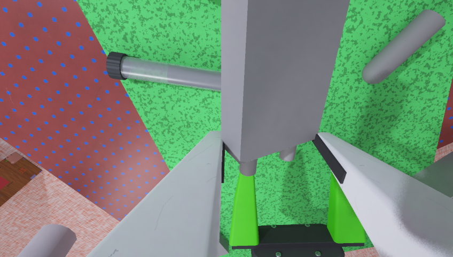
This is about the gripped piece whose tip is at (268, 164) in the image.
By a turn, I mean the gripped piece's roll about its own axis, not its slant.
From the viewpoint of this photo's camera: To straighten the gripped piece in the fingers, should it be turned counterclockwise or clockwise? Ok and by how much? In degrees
29° clockwise
